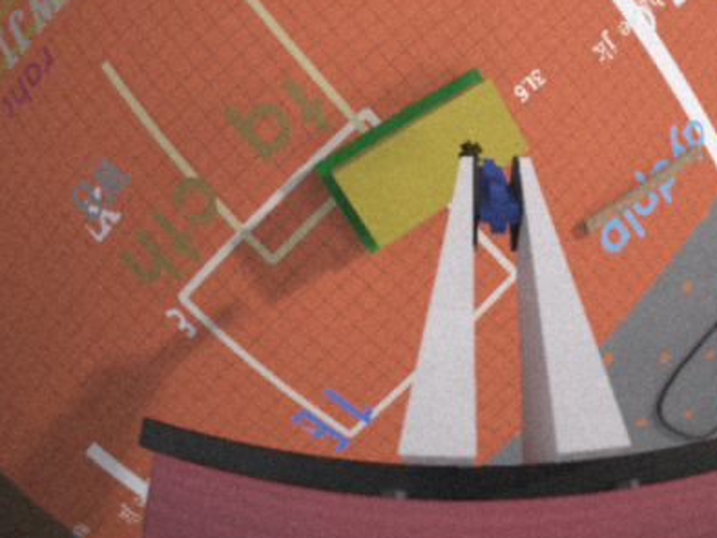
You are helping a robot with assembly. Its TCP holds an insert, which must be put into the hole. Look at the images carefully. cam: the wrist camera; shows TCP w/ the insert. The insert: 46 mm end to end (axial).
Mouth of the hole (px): [470, 152]
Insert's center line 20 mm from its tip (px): [491, 186]
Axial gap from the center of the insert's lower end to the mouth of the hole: 27.3 mm
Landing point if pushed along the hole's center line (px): [459, 165]
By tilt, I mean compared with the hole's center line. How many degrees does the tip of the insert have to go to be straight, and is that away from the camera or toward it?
17.2°, toward the camera
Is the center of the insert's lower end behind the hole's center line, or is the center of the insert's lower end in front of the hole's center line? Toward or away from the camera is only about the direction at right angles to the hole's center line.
In front
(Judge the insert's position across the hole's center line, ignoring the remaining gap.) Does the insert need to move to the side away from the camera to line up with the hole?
Yes
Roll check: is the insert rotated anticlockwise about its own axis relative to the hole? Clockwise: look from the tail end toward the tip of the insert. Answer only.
No
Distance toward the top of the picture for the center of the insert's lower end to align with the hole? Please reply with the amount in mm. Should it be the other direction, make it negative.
4.9
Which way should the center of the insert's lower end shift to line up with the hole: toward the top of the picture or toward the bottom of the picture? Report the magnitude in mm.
4.9 mm up
